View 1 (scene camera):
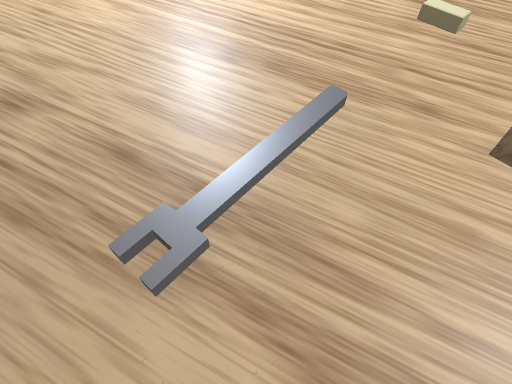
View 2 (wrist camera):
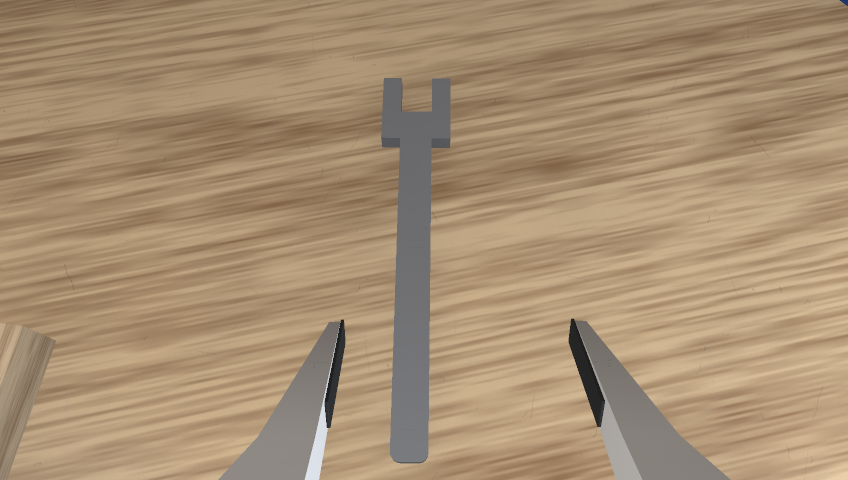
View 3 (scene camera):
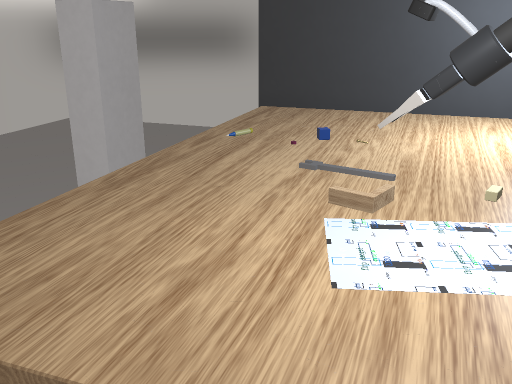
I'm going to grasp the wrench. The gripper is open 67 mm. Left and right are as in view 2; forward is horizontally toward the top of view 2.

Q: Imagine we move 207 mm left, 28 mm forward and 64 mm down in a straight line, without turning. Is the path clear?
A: Yes
